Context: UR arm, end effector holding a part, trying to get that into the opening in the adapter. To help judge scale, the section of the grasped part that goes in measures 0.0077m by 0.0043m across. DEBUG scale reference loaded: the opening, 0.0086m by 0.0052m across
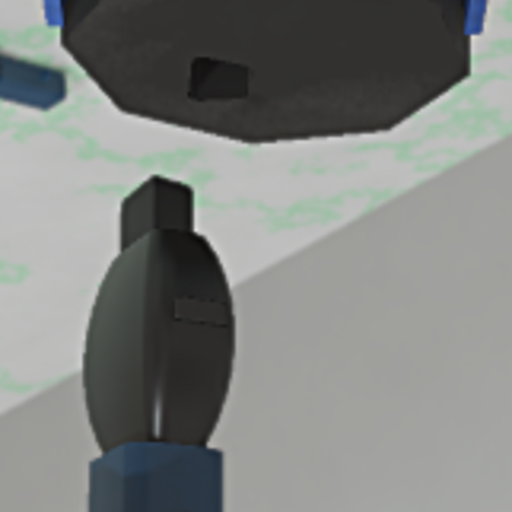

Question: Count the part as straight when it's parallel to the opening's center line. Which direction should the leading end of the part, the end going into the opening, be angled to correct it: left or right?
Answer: right

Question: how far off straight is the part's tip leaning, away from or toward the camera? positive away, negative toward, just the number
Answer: -2°

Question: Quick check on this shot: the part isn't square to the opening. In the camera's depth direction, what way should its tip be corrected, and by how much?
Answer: Away from the camera, 2°

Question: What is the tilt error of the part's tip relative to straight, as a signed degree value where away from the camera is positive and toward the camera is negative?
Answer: -2°

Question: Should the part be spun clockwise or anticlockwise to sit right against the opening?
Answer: anticlockwise

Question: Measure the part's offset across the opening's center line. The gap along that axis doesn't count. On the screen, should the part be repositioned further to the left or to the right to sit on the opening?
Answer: It should be repositioned further to the right.

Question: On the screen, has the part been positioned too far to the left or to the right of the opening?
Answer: It has been positioned too far to the left.

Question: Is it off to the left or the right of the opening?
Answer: left
